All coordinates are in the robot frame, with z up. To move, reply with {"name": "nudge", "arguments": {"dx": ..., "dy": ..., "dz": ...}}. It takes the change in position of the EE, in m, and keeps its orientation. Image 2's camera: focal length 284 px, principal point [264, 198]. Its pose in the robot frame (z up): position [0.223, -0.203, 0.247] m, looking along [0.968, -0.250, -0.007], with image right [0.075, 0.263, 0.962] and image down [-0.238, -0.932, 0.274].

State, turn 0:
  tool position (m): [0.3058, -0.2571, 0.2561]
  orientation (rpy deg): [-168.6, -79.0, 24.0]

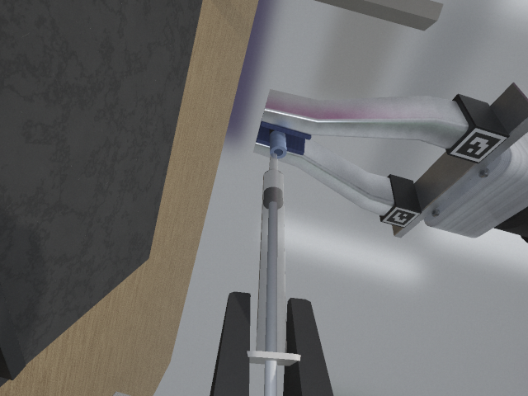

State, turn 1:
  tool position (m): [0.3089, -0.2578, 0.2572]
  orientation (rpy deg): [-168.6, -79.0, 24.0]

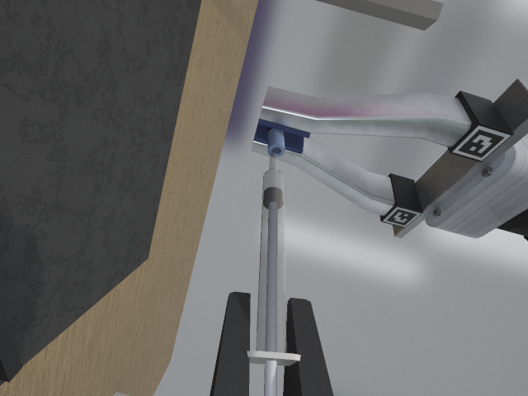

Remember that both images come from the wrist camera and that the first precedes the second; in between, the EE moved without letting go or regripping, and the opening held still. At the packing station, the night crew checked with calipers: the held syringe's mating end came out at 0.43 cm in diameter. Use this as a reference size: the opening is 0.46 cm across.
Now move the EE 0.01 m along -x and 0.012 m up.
{"name": "nudge", "arguments": {"dx": -0.0100, "dy": 0.0000, "dz": 0.0120}}
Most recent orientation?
[-168.6, -79.0, 24.0]
